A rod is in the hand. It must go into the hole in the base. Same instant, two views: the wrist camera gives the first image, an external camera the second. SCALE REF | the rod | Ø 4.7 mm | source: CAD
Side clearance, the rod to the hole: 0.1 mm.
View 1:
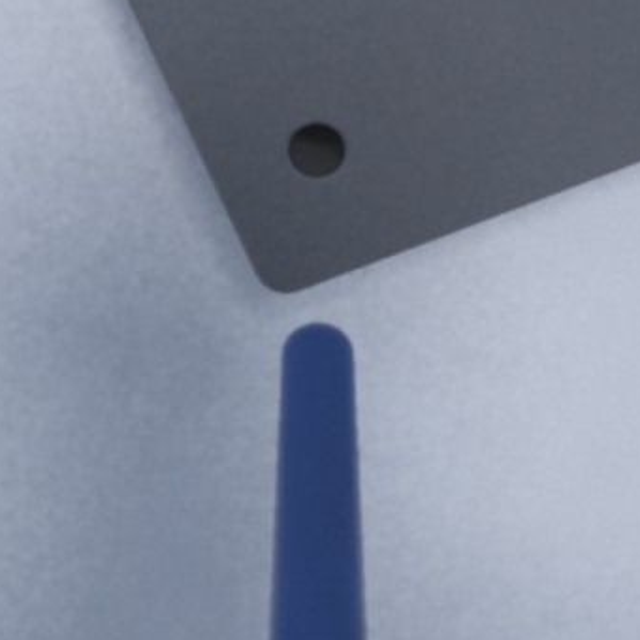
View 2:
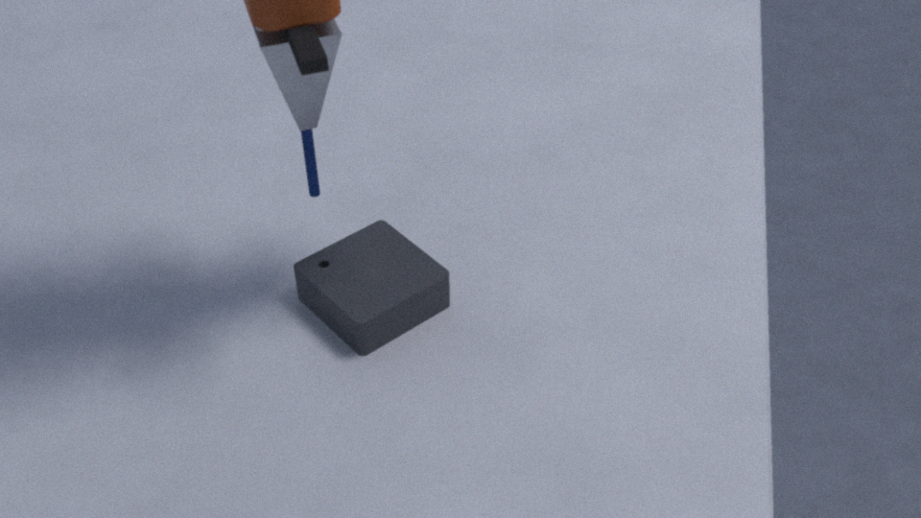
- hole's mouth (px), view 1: [316, 152]
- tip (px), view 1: [317, 355]
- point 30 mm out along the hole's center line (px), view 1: [316, 295]
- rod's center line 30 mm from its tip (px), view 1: [317, 625]
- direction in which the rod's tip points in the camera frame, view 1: [0.00, -0.40, 0.92]
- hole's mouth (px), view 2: [323, 263]
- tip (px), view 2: [314, 193]
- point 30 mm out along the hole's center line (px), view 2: [316, 211]
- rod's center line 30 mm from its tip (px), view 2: [307, 135]
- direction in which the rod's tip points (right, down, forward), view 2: [0.01, 0.76, 0.65]
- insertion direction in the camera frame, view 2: [0.01, 0.76, 0.65]
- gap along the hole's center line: 39.6 mm
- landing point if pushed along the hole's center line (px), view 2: [323, 263]
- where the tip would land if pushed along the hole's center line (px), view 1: [317, 151]
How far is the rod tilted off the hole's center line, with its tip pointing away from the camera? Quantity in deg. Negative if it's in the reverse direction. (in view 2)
0
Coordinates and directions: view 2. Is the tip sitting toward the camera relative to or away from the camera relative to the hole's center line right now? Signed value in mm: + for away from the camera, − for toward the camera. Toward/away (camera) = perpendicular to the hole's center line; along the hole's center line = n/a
-0.1
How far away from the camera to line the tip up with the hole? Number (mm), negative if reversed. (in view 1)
+0.1
